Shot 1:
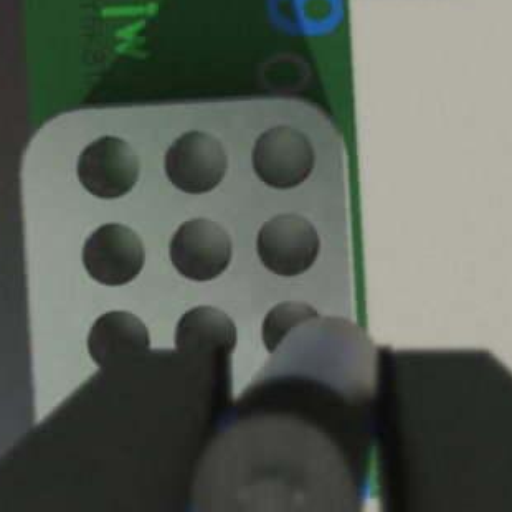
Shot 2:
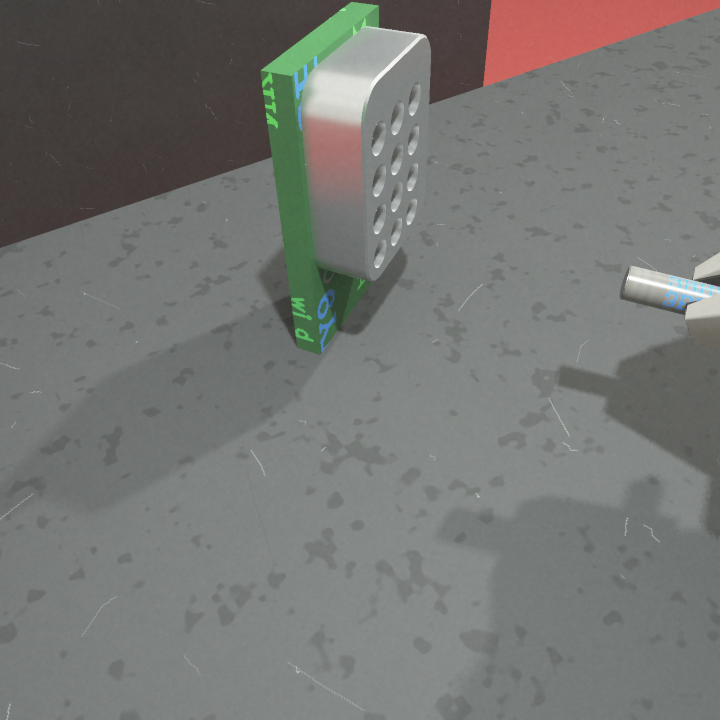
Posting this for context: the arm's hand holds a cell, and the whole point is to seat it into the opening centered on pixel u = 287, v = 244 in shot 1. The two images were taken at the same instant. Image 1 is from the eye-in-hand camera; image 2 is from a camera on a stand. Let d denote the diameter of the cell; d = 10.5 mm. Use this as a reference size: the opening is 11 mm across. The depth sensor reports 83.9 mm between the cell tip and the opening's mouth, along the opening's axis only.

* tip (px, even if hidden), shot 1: (328, 369)
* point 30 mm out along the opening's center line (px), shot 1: (284, 270)
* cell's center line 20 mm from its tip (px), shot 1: (310, 412)
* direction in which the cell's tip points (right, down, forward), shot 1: [0.10, 0.06, 0.99]
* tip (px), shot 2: (624, 282)
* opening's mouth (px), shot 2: (379, 218)
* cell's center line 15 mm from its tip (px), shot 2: (675, 294)
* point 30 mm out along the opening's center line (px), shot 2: (461, 238)
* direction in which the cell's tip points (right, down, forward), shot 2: [-0.94, -0.27, 0.21]
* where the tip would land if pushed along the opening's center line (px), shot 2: (373, 221)
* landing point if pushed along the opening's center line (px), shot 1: (318, 254)
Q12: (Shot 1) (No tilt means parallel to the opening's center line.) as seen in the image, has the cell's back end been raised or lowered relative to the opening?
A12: it's been raised.
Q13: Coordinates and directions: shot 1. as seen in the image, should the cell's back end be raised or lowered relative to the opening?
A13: it should be lowered.
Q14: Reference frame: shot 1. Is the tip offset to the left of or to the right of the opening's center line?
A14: right
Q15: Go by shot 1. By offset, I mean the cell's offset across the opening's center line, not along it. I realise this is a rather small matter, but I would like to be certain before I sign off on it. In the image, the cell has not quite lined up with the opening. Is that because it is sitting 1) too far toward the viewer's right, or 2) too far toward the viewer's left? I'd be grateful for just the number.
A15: 1
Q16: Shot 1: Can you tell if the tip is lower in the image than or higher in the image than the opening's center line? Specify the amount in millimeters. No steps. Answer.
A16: 2 mm lower
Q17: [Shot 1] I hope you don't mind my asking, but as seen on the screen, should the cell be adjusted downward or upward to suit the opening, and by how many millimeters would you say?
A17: Upward, 2 mm
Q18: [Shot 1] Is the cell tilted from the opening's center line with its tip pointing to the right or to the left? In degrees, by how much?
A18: 5° right
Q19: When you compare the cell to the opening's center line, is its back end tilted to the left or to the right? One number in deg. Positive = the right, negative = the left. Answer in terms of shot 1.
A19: -5
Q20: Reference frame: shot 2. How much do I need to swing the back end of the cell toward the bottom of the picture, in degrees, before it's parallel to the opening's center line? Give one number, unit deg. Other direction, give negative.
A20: 0
